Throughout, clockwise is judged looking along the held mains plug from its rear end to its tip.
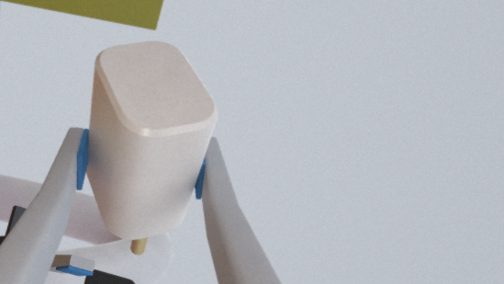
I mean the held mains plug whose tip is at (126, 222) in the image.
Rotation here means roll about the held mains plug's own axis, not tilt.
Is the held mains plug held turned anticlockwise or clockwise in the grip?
Anticlockwise

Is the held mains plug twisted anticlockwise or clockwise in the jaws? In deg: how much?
Anticlockwise, 23°
